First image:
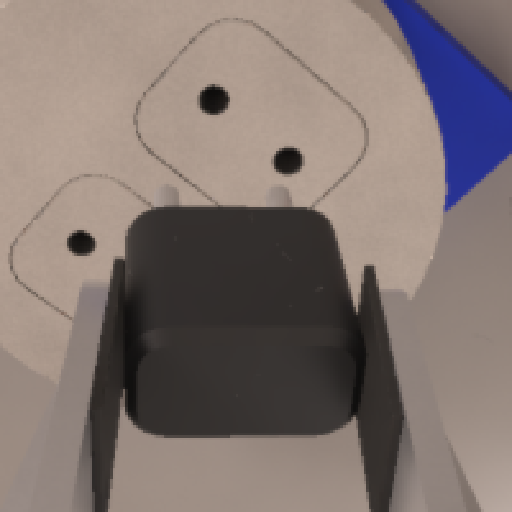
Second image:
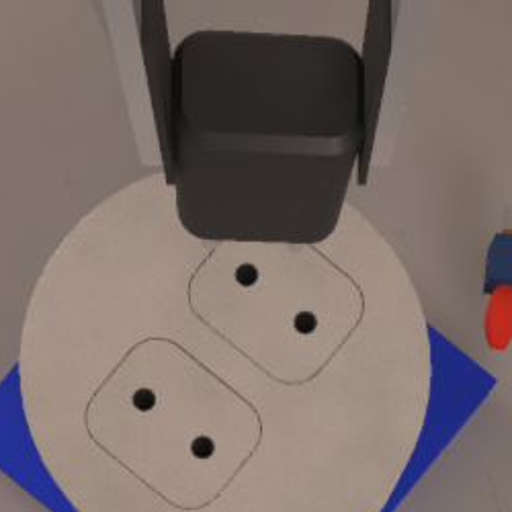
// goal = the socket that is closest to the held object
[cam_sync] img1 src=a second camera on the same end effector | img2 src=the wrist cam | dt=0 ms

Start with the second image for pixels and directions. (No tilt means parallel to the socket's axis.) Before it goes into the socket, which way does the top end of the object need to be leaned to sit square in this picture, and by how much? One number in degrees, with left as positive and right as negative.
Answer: 3.5°
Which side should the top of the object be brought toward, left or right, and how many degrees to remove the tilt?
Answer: Left, 3.5°
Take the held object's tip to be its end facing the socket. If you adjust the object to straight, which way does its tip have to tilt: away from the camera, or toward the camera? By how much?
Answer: Toward the camera, 3.0 degrees
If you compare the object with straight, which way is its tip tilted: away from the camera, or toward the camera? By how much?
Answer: Away from the camera, 3.0 degrees
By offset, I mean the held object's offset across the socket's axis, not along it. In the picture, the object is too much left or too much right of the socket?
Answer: Too much left
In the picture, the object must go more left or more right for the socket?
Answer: More right
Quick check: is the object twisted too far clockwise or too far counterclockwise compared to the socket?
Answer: counterclockwise
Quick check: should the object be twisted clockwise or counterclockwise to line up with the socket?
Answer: clockwise
